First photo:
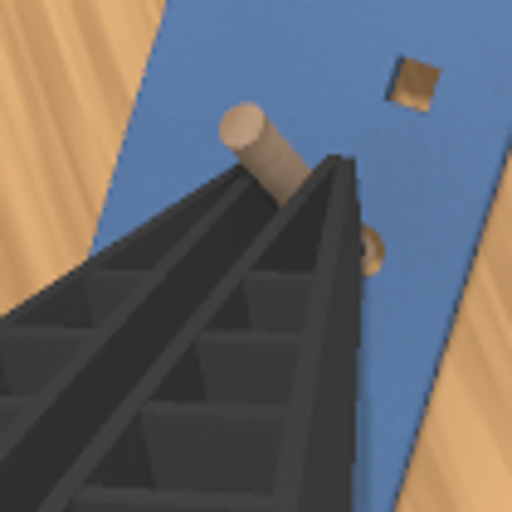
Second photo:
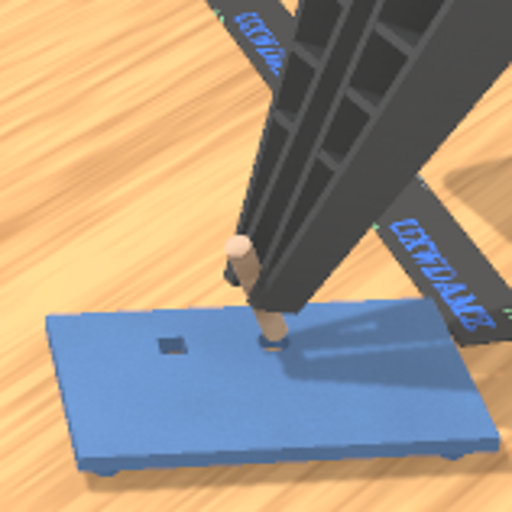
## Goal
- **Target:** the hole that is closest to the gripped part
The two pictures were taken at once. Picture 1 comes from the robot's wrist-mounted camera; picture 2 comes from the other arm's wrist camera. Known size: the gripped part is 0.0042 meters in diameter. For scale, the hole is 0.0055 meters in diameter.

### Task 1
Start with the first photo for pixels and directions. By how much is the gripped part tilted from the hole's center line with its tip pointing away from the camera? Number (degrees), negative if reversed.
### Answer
-1
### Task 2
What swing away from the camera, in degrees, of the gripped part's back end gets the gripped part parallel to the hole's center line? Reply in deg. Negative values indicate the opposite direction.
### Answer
-1
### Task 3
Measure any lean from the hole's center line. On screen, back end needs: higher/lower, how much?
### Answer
Lower, 29°
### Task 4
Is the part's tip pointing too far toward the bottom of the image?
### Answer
Yes
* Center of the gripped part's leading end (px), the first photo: (354, 255)
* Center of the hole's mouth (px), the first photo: (357, 251)
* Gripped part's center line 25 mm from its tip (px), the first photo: (248, 133)
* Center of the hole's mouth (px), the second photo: (273, 341)
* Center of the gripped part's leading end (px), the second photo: (275, 330)
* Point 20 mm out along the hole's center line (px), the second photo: (287, 244)
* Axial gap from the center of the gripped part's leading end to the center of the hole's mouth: 2.0 mm
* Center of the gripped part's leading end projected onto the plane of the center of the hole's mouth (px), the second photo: (274, 340)
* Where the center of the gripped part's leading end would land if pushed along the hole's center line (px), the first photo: (360, 253)
